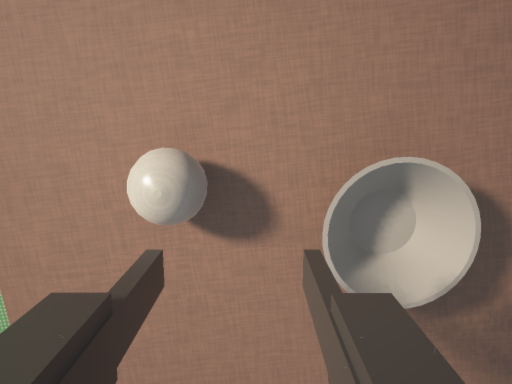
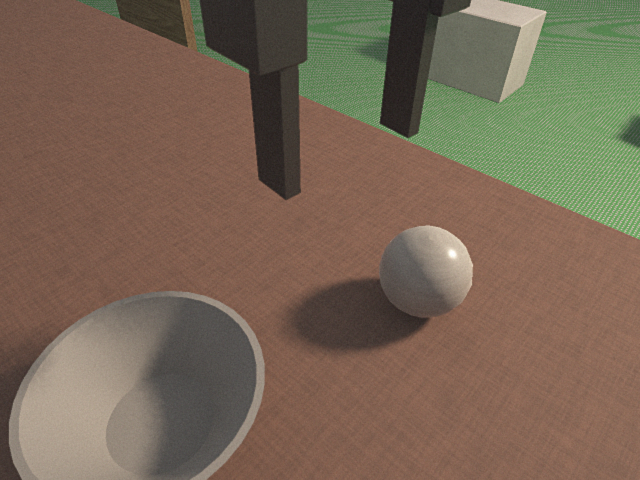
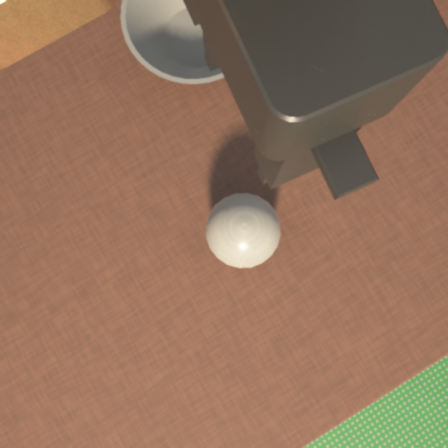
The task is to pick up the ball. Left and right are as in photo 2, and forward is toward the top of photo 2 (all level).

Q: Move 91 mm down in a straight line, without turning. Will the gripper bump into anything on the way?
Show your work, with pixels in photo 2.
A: Path of the gripper's tip: [344, 154] to [335, 296]
Height above the table: 113 mm to 22 mm
After 68 mm, a finger hits the ball at [398, 244].
Answer: Yes
